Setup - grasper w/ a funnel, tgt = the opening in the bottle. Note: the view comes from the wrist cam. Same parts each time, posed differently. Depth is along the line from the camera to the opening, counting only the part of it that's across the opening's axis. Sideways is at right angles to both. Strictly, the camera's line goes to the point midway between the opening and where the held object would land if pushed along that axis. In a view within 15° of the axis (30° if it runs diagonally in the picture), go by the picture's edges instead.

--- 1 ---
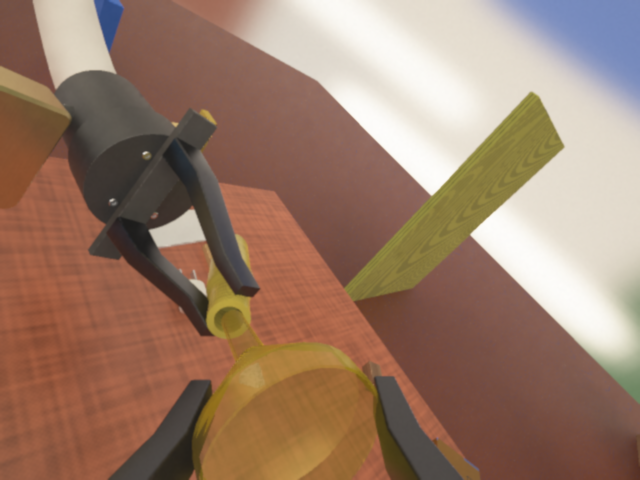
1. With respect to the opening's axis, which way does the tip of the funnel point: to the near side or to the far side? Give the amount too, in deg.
Near side, 1.5°
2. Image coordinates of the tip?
(232, 320)
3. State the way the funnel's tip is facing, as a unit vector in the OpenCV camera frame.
[-0.45, -0.29, 0.84]

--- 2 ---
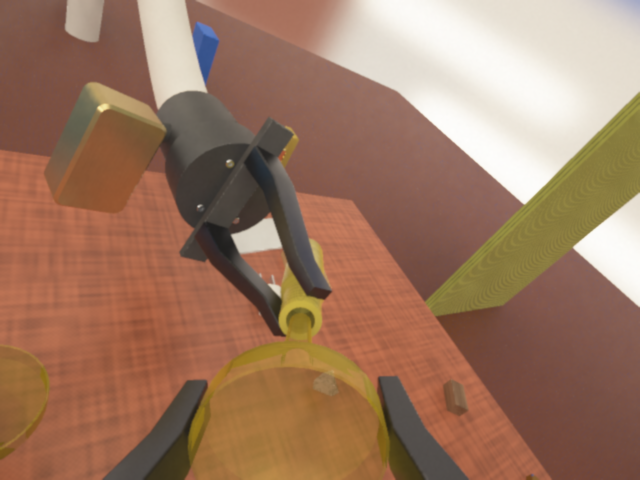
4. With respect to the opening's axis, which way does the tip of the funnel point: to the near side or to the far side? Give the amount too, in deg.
0.0°
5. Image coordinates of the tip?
(300, 322)
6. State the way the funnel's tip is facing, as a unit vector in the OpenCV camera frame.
[-0.01, -0.24, 0.97]

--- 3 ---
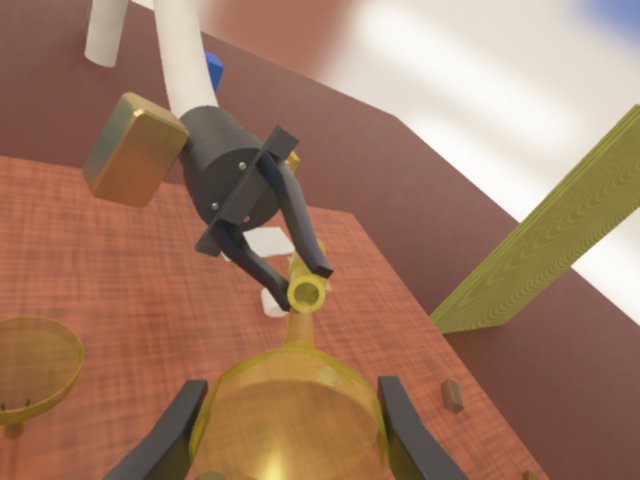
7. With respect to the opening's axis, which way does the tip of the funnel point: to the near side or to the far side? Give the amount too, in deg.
Near side, 9.9°
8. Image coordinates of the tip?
(300, 310)
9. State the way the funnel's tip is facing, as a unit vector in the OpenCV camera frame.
[-0.01, -0.35, 0.94]

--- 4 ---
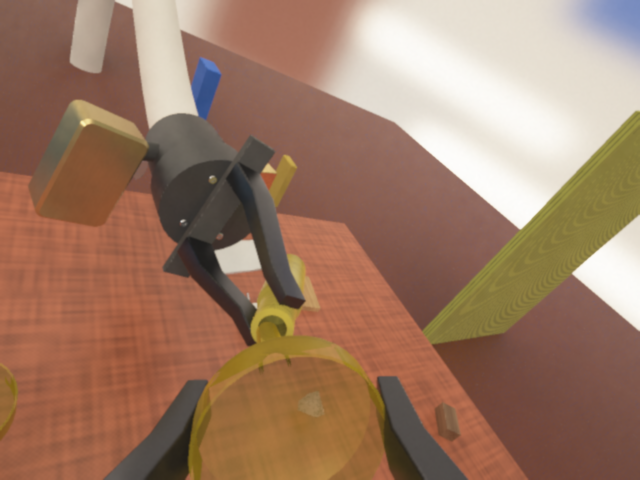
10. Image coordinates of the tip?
(266, 332)
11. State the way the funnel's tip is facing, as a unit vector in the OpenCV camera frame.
[-0.24, -0.17, 0.96]

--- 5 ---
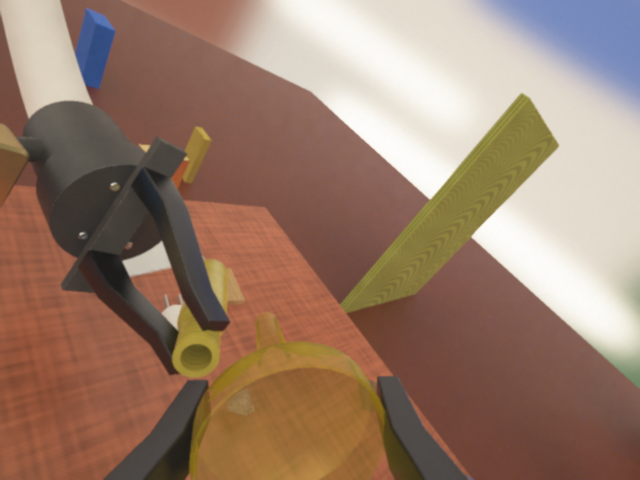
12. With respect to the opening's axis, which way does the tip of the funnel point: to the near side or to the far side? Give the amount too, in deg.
Near side, 1.1°
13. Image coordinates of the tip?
(265, 321)
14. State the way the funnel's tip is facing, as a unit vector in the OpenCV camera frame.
[-0.24, -0.26, 0.94]

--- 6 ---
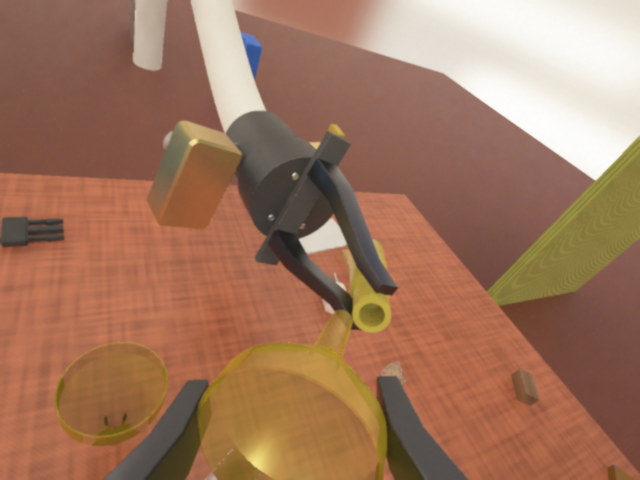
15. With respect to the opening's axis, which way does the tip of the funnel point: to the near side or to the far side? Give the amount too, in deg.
Near side, 1.4°
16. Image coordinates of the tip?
(342, 319)
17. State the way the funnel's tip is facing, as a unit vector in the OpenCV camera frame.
[0.27, -0.27, 0.92]

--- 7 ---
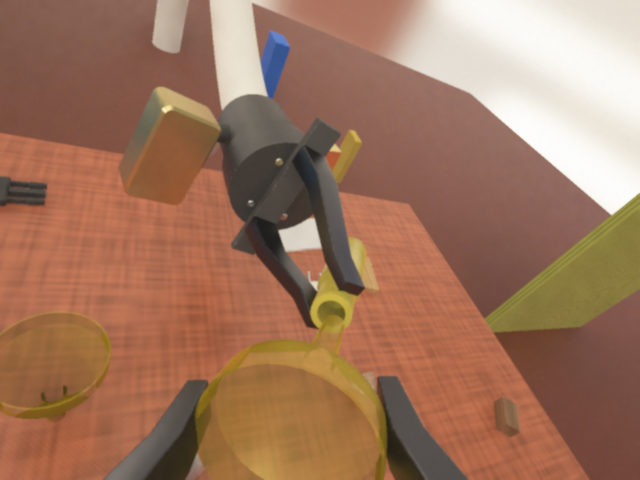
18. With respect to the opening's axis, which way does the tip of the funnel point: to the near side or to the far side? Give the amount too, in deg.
Near side, 0.9°
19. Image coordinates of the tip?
(333, 324)
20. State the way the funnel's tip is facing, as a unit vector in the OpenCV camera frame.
[0.21, -0.23, 0.95]

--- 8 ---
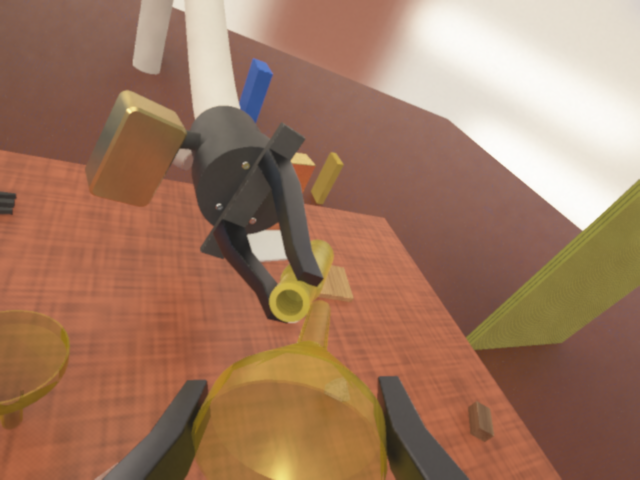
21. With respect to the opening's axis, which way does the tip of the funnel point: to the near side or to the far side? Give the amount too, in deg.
Near side, 10.4°
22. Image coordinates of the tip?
(320, 309)
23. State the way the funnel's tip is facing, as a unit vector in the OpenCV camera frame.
[0.12, -0.36, 0.93]
